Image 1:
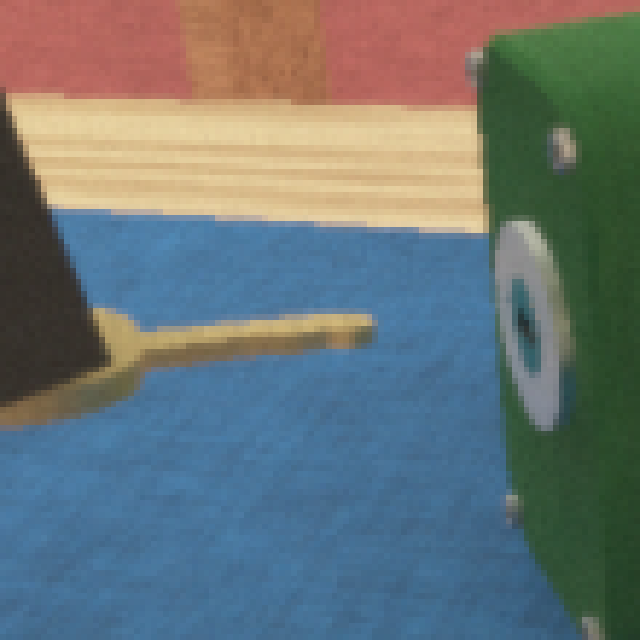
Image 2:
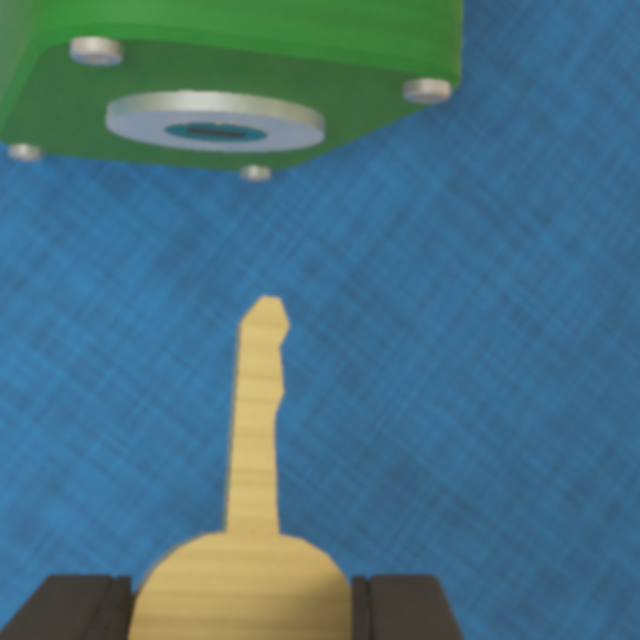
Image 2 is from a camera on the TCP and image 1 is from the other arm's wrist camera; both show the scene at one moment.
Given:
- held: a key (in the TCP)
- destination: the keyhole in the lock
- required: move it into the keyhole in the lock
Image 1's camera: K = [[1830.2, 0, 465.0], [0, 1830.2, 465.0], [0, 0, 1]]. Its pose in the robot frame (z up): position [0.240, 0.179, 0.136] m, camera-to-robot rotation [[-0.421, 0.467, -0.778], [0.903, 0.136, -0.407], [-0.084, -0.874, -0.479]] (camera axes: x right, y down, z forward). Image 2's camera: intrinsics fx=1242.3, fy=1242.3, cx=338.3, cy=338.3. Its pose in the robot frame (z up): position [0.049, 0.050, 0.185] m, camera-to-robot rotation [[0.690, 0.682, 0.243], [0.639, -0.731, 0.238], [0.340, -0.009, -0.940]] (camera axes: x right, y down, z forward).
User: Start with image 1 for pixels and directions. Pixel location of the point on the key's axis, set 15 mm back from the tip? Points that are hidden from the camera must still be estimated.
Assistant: x=243, y=342
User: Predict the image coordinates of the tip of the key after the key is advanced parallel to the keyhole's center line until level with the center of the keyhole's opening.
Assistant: x=536, y=298
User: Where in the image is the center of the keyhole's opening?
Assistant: x=525, y=327
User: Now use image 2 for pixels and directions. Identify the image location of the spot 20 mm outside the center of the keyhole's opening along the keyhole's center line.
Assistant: x=209, y=303
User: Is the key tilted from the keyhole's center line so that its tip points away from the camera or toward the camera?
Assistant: away
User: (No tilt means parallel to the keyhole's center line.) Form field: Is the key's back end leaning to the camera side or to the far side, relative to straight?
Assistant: The back end leans 5° to the camera side.
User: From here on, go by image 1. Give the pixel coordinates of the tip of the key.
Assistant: x=374, y=329
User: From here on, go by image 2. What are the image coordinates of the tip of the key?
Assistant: x=268, y=298
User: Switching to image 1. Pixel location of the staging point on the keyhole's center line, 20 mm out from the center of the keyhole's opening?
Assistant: x=364, y=358
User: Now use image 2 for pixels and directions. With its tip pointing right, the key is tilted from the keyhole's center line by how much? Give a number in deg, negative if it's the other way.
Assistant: 2
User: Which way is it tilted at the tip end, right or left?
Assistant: right
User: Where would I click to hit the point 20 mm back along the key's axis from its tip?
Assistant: x=255, y=475
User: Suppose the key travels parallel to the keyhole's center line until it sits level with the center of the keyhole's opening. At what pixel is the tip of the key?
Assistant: x=274, y=128
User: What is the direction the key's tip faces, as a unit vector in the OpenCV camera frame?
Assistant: [0.06, -0.99, 0.11]
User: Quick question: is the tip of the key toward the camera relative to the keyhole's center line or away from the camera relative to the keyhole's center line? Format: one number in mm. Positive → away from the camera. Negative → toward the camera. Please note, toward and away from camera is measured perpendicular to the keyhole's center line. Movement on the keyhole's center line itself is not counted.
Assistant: -4.2
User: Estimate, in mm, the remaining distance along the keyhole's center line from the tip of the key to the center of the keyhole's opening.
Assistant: 19.4 mm
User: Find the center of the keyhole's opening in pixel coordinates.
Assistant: x=216, y=132
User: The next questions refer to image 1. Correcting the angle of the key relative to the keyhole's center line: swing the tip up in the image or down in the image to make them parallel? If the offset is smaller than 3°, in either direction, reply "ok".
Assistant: up
